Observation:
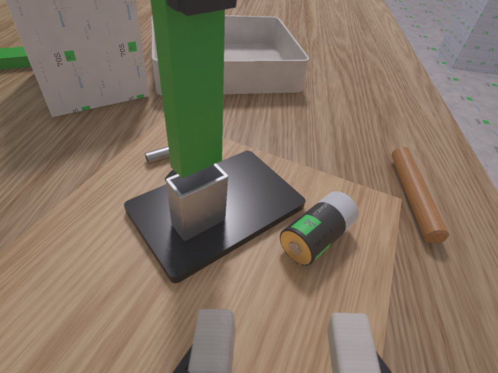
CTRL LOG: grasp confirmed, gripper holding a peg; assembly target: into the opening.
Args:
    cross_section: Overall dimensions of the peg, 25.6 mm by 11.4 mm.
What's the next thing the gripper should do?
Tilt the peg's tail end 2.1 deg closer to the camera, pivoting on its tip. Then guide it straight in.
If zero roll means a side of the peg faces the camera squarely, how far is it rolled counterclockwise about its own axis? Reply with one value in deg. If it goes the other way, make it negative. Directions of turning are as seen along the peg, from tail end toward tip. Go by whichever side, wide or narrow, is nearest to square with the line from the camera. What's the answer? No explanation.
31.6
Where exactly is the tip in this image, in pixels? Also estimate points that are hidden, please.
[197, 165]
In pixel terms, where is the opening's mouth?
[197, 177]
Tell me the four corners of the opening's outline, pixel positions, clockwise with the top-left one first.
[169, 179], [211, 162], [224, 175], [181, 194]
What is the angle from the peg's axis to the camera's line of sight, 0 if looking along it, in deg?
50.4 deg
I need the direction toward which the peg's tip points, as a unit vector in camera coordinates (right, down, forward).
[-0.07, 0.73, 0.68]
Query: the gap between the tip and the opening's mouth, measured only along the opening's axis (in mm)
8.9 mm
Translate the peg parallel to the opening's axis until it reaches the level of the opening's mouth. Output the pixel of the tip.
[197, 177]
